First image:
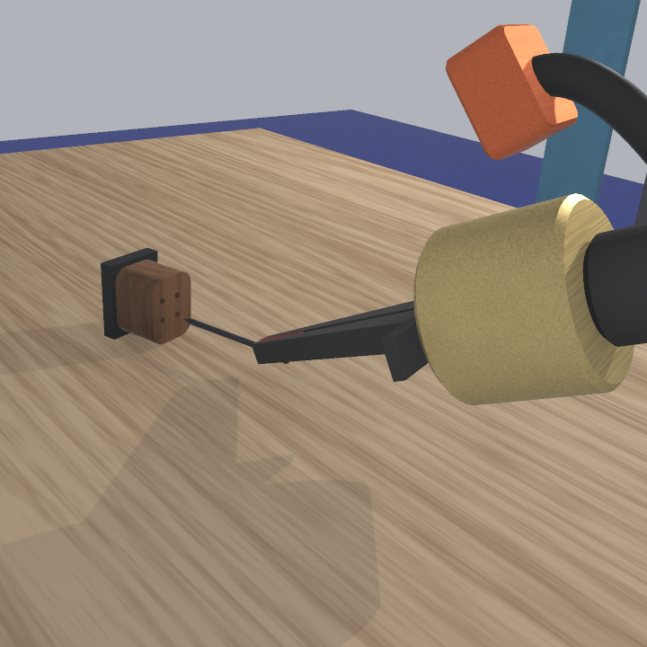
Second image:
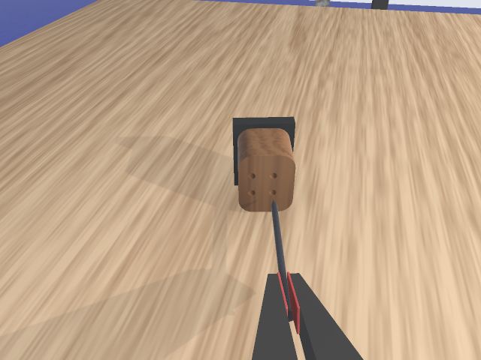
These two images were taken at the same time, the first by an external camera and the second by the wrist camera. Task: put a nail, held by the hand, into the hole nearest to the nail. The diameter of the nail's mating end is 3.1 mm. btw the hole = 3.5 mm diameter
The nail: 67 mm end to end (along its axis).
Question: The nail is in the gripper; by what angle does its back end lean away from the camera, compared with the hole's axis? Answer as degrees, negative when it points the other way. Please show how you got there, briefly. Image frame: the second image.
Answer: Tip at (273, 199)
50 mm back along its center line: (283, 279)
If it were straight, that would be at (283, 279)
The difference has a component of 0.0 px toward the camera
At about 1.56 px/mm, that's 0.0 / 1.56 = 0.0 mm
Its back end leans asin(0.0 / 50) = 0° that way
So: 0

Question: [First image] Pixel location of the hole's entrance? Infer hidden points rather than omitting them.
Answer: (177, 314)

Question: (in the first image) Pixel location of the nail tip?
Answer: (183, 318)

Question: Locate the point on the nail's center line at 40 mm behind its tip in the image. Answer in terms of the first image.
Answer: (244, 341)

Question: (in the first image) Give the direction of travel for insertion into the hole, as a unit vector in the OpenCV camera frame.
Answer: [-0.83, -0.28, 0.48]

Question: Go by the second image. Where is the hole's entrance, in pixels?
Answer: (272, 192)

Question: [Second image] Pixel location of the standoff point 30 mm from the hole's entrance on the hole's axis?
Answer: (277, 234)

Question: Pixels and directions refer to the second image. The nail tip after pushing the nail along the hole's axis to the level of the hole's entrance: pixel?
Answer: (272, 194)

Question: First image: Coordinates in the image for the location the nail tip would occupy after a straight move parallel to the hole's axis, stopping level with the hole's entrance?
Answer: (177, 316)
